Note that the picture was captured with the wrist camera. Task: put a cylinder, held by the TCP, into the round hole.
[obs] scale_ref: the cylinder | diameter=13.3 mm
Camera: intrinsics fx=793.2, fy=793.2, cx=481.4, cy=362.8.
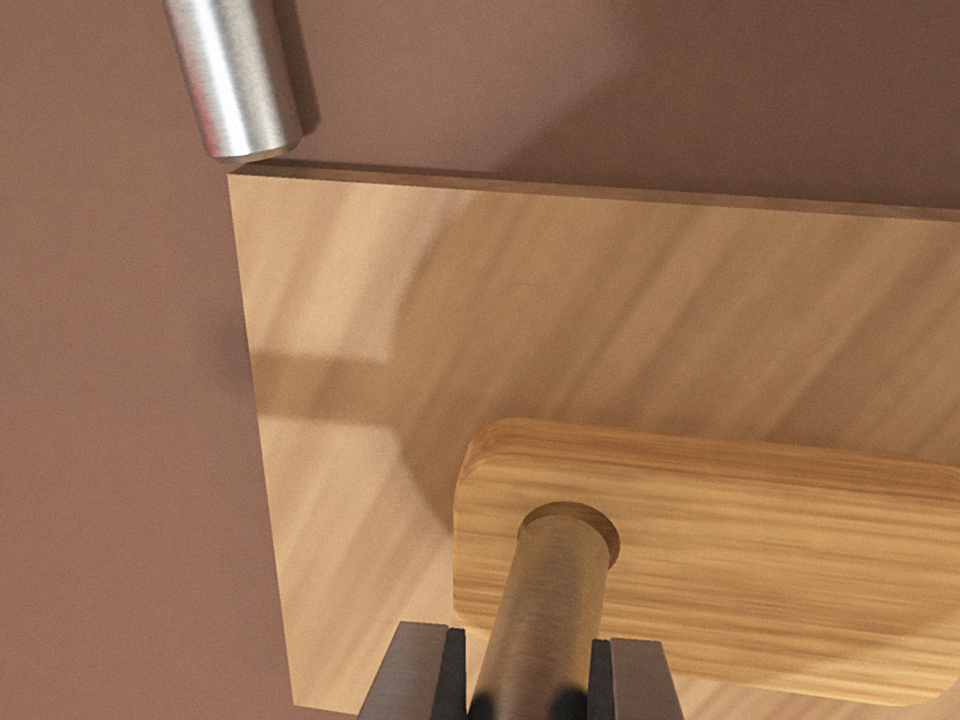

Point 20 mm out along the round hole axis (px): (558, 647)
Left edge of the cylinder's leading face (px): (527, 540)
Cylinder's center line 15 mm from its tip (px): (548, 622)
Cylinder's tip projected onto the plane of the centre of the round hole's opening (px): (564, 539)
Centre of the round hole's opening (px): (568, 543)
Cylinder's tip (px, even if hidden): (564, 546)
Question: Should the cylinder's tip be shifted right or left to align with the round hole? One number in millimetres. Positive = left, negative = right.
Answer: -0.5
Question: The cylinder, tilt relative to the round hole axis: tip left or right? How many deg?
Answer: 4.1° right
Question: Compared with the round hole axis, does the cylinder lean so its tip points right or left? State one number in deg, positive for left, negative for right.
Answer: -4.1
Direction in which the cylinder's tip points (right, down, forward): [0.23, -0.45, 0.87]
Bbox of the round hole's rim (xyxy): [517, 501, 620, 582]
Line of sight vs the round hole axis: 39.8°
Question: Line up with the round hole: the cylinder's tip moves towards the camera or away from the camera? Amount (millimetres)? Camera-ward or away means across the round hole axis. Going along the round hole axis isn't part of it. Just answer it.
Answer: 0.5 mm away
